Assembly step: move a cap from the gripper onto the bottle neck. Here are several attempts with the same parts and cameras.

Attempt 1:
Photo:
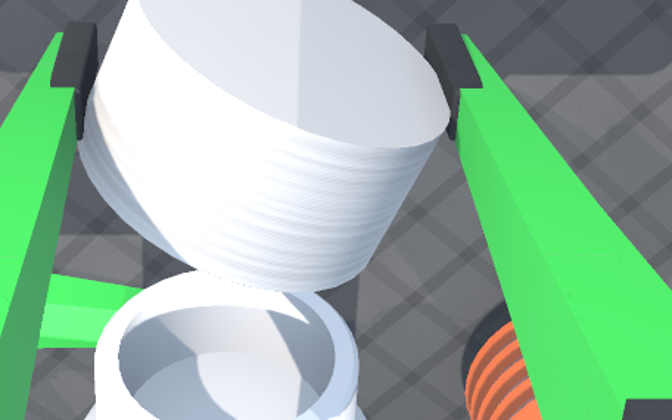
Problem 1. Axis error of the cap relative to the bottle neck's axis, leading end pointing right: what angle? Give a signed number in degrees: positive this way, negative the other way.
-22
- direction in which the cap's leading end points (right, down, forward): [-0.39, 0.84, 0.37]
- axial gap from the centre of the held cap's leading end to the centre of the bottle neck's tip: 35.1 mm

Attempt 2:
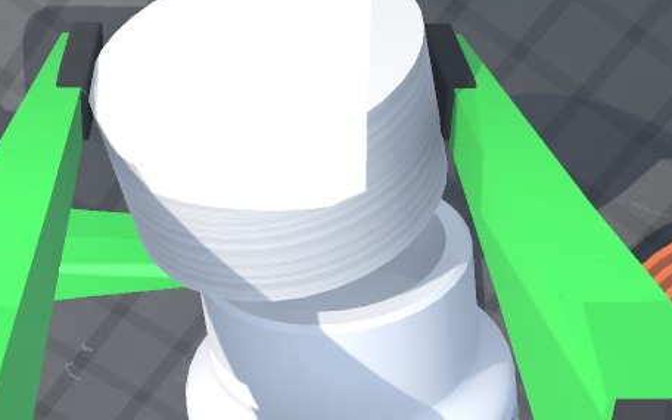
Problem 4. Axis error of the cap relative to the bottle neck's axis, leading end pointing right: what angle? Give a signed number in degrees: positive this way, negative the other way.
6
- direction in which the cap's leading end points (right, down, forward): [0.21, 0.84, 0.49]
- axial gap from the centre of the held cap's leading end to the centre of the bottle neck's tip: 12.4 mm

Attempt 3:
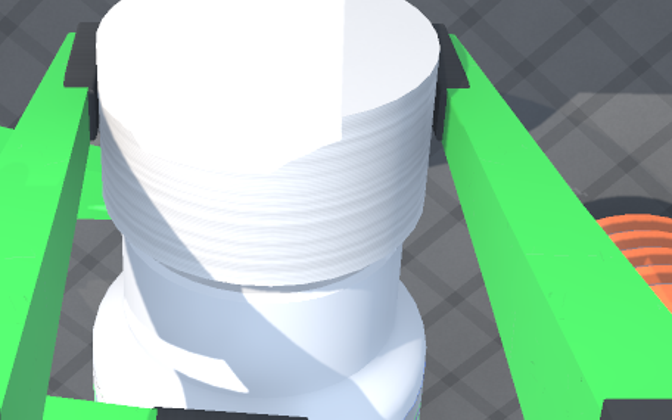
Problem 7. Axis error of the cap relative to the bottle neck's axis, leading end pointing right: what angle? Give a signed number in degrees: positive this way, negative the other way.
0
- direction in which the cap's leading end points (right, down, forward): [-0.02, 0.91, 0.40]
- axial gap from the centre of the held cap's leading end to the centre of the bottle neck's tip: 4.1 mm

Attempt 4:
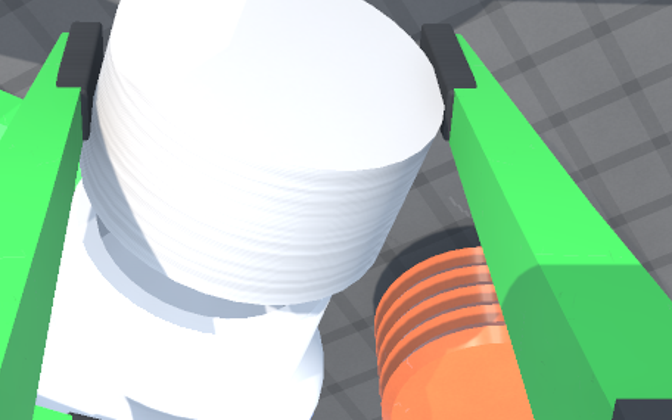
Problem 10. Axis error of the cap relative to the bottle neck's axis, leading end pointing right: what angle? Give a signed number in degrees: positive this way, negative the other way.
0
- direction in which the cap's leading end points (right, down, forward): [-0.28, 0.82, 0.49]
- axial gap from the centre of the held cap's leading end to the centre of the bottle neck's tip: 9.2 mm

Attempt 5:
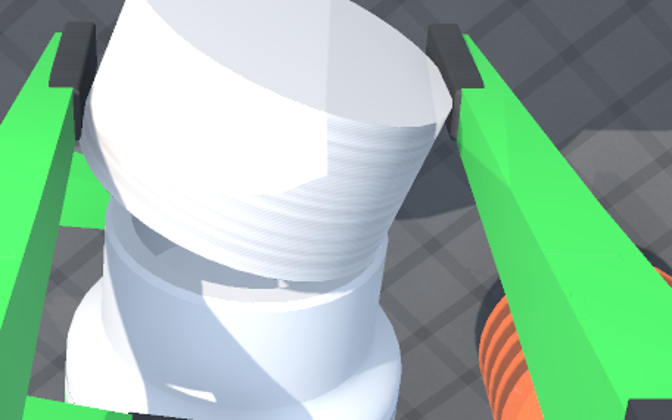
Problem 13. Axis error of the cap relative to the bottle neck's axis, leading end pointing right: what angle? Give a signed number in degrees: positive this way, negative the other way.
-17
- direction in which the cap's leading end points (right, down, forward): [-0.38, 0.87, 0.31]
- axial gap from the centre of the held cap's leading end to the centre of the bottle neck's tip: 7.6 mm

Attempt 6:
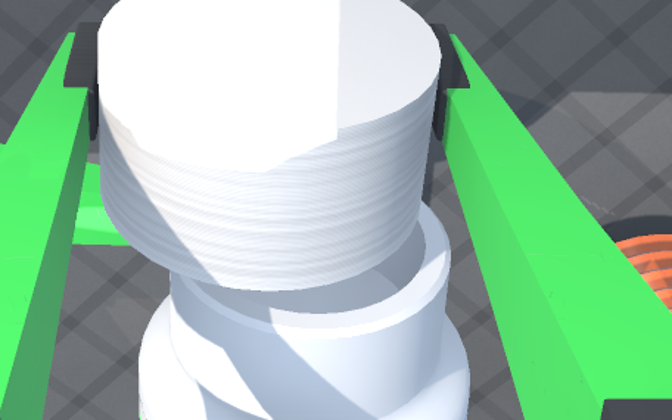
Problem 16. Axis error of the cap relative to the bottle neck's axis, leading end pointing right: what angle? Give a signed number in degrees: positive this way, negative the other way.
-2
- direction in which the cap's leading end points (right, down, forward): [-0.05, 0.90, 0.43]
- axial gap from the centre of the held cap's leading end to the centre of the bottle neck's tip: 8.7 mm

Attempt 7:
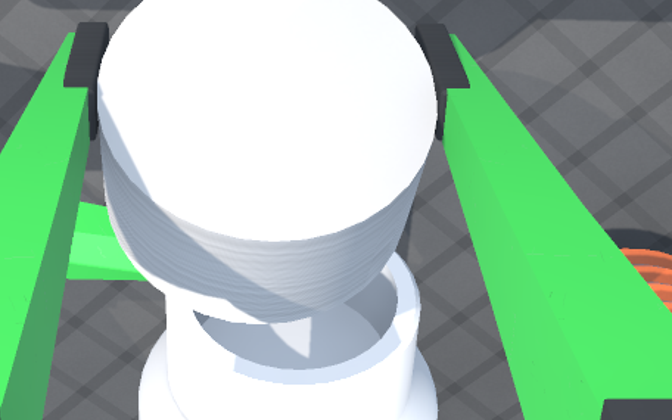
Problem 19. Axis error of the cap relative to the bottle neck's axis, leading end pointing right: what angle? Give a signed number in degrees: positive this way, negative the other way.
-3
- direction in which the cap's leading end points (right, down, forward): [-0.06, 0.67, 0.74]
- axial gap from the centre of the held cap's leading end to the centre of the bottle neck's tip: 23.9 mm

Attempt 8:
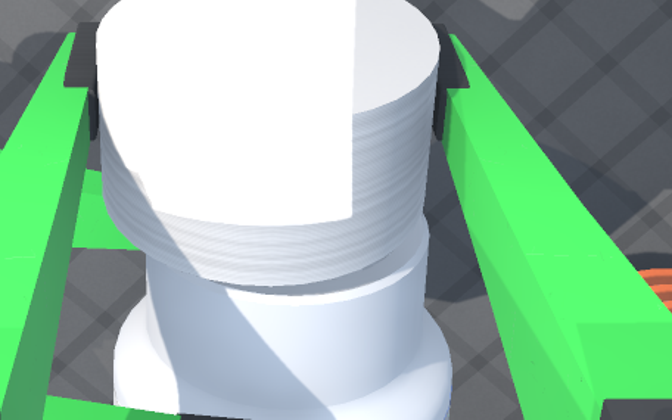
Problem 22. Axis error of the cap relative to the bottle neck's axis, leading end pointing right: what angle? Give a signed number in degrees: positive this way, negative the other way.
0
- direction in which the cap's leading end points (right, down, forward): [-0.02, 0.91, 0.40]
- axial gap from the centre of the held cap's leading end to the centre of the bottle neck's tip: 6.0 mm
